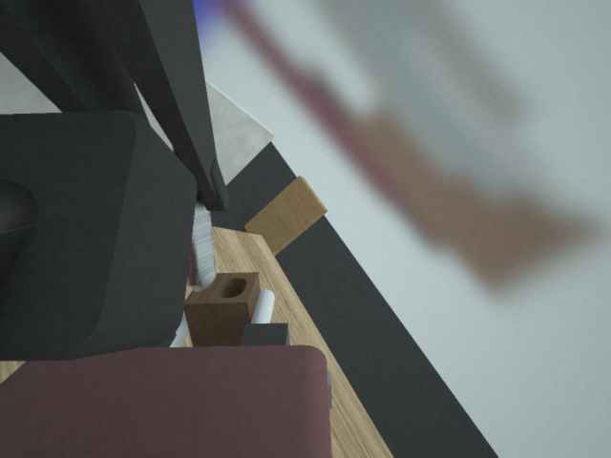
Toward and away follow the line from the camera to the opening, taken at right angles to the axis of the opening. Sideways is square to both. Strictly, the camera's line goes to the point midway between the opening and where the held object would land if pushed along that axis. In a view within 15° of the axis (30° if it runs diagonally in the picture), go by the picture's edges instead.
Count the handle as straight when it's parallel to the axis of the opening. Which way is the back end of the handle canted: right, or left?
It's canted right.

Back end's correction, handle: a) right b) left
b

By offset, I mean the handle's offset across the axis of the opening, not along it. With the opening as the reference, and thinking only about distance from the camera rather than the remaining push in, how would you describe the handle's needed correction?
Further from the camera

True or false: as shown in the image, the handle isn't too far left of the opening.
False

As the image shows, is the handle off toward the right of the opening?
No

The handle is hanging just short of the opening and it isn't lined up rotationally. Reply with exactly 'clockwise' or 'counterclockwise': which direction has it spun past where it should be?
clockwise

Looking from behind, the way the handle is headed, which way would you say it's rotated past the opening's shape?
Clockwise.

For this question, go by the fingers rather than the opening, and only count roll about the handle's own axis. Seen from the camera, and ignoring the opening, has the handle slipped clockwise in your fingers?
Yes

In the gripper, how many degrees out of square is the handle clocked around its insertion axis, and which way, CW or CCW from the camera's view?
27° CW
